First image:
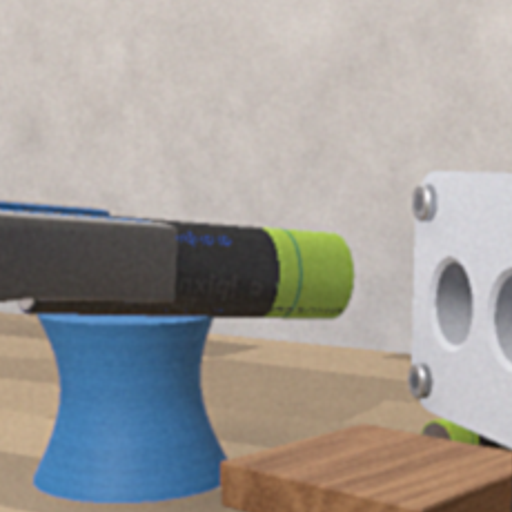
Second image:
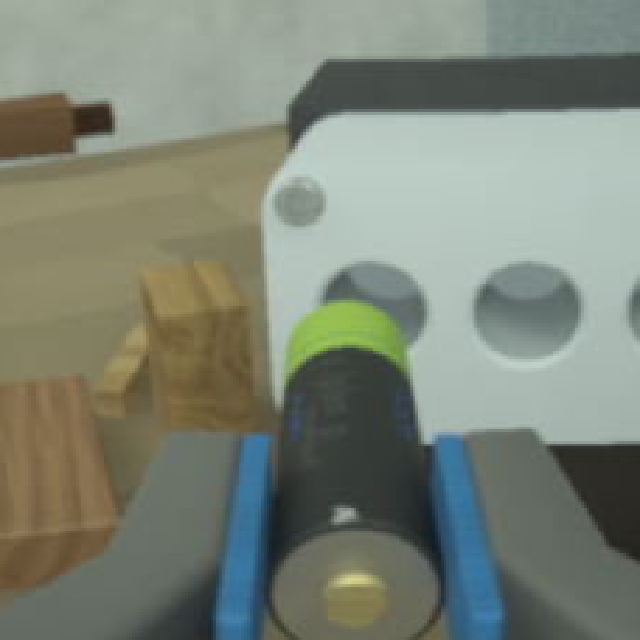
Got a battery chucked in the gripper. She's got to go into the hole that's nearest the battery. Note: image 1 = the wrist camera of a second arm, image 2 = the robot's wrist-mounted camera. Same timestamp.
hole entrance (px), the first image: (450, 304)
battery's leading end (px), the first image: (332, 276)
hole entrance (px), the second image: (372, 316)
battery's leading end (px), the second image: (346, 355)
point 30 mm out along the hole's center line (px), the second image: (338, 424)
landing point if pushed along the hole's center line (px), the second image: (370, 282)
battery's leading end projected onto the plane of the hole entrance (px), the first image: (450, 274)
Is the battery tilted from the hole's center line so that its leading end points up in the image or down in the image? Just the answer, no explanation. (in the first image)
down
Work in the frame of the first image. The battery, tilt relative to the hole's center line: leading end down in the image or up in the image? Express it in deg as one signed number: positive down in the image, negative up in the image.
3
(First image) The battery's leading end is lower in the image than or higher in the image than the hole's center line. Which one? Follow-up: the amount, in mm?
higher, 5.2 mm
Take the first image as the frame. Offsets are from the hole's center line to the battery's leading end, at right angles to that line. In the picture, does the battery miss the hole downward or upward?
It misses upward in the picture.
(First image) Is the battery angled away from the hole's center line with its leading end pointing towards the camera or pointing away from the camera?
away
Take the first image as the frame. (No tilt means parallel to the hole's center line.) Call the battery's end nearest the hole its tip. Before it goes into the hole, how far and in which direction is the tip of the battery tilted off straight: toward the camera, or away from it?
10° away from the camera
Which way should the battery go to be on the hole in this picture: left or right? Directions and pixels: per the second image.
right
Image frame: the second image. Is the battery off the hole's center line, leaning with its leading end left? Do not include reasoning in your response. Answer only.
yes
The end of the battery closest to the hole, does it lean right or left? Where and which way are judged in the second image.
It leans left.
